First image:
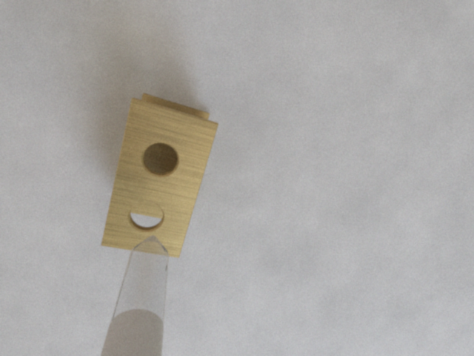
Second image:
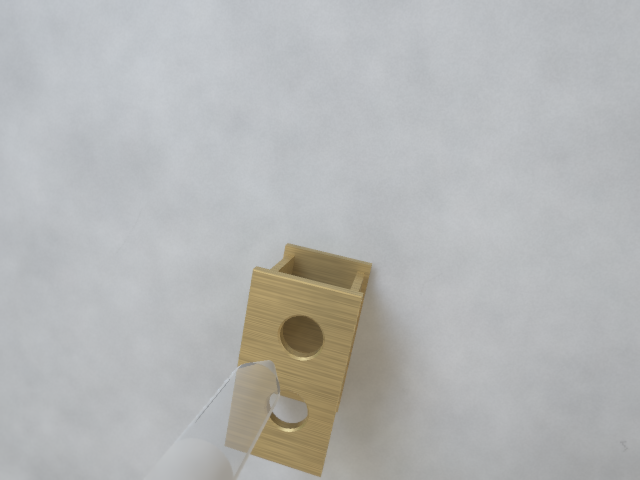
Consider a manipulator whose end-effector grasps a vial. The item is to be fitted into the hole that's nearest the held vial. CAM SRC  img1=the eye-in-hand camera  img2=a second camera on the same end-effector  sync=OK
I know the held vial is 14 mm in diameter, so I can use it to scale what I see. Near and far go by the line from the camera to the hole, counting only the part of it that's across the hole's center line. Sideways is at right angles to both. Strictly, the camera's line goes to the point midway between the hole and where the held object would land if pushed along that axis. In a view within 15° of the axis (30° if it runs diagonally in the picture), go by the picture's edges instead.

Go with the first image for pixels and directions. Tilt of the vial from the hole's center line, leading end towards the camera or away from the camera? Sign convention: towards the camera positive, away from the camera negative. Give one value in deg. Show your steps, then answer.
If it were straight, the vial would be seen about 31° from end-on
It's seen about 33° from end-on
Its tail end leans 33 - 31 = 2° away from the camera, so its leading end points towards the camera
=> +2
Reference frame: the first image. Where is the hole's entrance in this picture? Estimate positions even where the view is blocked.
(146, 216)
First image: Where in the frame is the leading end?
(152, 239)
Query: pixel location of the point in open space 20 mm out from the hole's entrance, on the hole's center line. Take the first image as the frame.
(141, 239)
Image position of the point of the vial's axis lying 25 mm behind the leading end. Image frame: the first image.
(145, 281)
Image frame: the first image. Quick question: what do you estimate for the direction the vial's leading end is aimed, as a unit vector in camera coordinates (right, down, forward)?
[-0.17, -0.35, 0.92]
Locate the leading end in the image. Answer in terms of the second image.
(269, 365)
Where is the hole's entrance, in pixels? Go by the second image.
(300, 337)
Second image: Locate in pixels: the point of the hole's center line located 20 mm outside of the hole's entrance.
(284, 367)
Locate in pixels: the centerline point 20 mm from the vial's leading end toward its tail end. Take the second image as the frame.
(244, 403)
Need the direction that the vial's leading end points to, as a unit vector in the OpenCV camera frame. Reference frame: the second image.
[0.18, -0.16, 0.97]
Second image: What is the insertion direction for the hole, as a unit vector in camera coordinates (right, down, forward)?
[0.20, -0.19, 0.96]
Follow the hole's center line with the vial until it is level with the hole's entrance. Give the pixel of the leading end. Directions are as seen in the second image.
(287, 336)
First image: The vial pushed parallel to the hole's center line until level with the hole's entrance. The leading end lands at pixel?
(156, 216)
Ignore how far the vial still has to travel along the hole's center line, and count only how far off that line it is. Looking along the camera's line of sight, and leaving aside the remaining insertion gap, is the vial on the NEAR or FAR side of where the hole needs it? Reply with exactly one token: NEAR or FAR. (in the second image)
FAR
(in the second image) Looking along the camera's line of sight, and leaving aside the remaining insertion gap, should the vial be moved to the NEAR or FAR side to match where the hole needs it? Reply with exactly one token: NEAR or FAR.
NEAR
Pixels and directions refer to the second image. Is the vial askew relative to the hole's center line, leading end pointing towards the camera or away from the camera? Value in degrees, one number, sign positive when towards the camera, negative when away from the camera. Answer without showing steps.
-2
